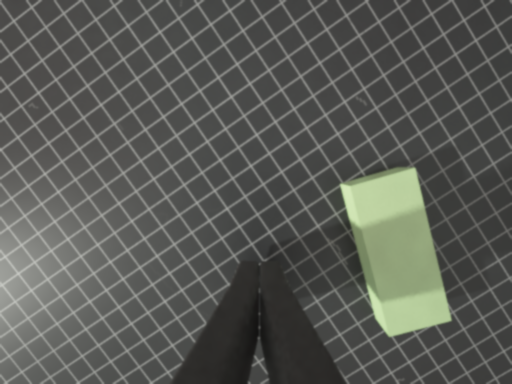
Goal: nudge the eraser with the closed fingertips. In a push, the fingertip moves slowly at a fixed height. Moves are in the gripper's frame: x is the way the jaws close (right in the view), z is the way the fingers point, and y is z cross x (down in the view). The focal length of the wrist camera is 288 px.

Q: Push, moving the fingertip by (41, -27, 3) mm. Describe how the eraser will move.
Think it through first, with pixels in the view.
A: The push goes from (259, 287) to (375, 214).
In the view, it goes mostly right.
The center of mass is at (393, 249).
The push's line passes above the center of mass.
Pushing right, above the center of mass, turns it clockwise.
Answer: It slides, and turns clockwise by about 25° (seen from above).

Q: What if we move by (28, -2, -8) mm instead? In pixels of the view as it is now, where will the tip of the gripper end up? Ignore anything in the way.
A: (342, 294)

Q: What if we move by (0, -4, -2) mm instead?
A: (259, 280)
